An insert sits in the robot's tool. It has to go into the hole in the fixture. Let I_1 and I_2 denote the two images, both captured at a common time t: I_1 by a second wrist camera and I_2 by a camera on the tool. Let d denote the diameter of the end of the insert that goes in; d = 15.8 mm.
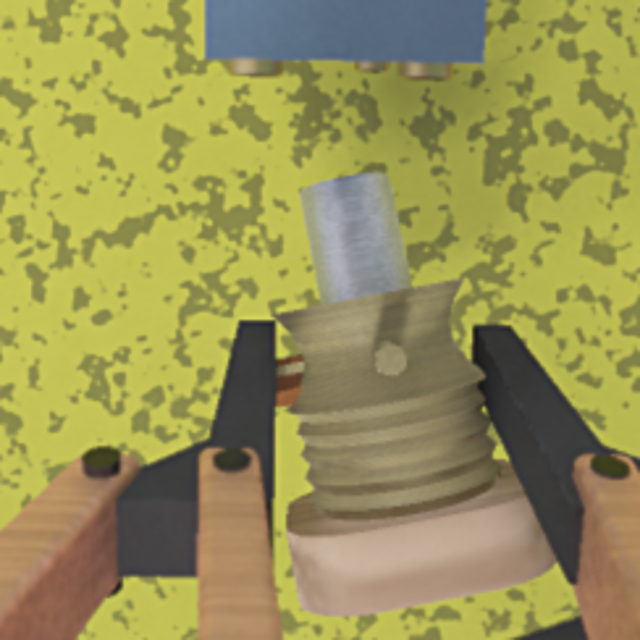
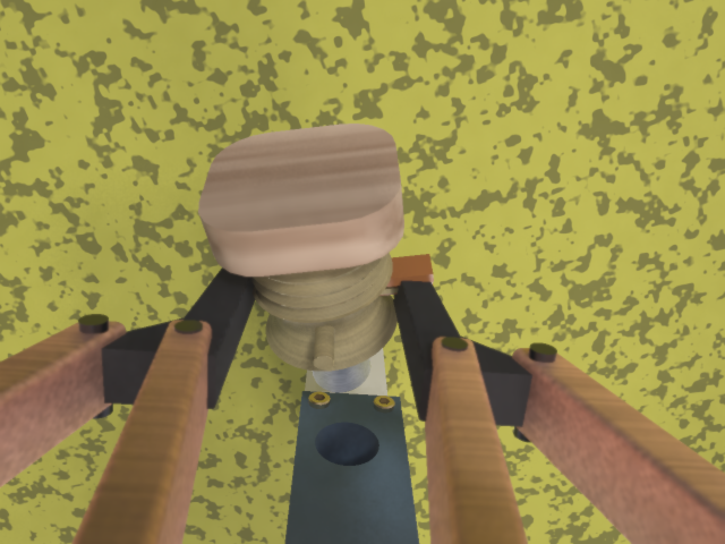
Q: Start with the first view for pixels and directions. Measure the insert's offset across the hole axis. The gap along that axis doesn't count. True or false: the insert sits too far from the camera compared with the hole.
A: True
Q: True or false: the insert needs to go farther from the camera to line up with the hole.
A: False
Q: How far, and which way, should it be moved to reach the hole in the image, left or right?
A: 3 mm left
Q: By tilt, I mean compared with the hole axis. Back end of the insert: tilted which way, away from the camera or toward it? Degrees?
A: Toward the camera, 16°
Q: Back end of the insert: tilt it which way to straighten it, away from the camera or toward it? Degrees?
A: Away from the camera, 16°
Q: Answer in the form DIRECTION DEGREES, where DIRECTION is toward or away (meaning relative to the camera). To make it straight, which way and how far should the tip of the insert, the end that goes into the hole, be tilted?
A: toward 16
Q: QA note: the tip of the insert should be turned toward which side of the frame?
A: Right
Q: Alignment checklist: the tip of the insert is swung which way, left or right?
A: left
